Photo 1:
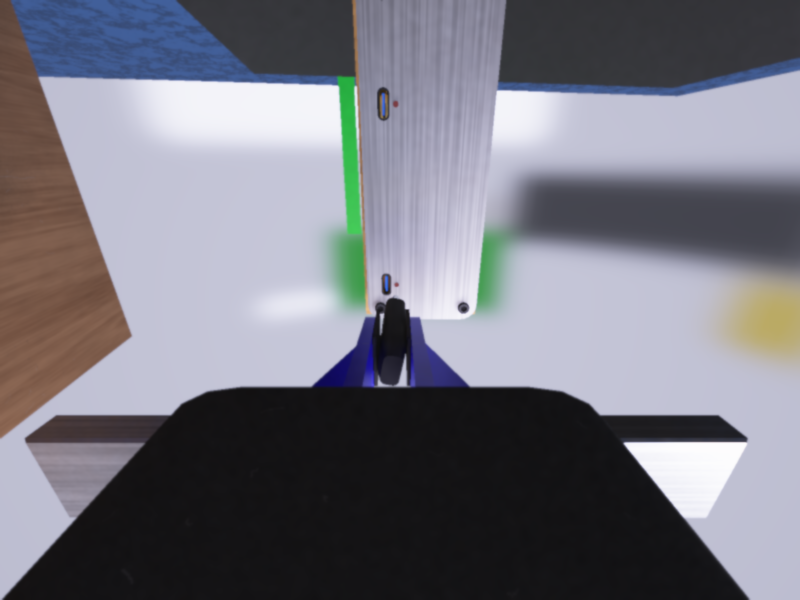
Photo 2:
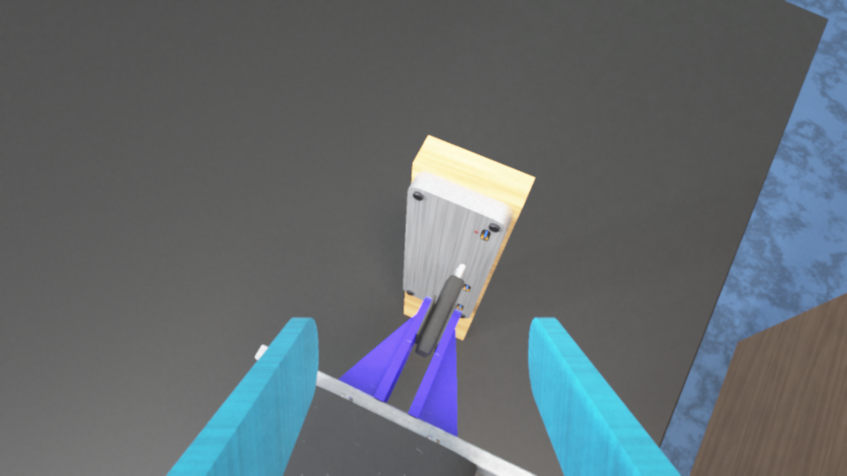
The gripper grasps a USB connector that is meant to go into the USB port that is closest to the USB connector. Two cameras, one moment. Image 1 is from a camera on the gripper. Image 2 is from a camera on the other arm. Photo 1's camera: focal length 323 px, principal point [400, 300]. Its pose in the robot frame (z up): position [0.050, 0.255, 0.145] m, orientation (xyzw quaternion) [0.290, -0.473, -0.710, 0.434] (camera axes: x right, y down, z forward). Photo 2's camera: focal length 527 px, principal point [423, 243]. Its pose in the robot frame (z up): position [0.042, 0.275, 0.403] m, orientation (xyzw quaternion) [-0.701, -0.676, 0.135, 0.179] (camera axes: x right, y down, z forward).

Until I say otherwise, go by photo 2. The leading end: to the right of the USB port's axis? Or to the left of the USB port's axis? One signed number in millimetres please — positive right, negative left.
-3.7

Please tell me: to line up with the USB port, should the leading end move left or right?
right

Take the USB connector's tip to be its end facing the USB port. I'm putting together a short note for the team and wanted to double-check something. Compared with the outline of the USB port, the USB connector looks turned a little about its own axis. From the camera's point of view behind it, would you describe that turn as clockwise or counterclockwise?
Clockwise

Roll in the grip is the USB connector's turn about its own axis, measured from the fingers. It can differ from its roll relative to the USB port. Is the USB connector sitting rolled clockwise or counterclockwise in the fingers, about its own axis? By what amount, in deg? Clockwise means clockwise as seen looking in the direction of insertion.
clockwise, 11°
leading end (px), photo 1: [394, 304]
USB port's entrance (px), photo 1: [386, 284]
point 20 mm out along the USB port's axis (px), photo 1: [384, 303]
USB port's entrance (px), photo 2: [485, 235]
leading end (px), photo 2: [461, 267]
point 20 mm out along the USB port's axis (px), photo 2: [468, 272]
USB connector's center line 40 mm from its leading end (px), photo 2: [423, 349]
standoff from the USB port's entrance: 19.8 mm
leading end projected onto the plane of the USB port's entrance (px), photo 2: [478, 231]
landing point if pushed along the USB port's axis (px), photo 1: [395, 286]
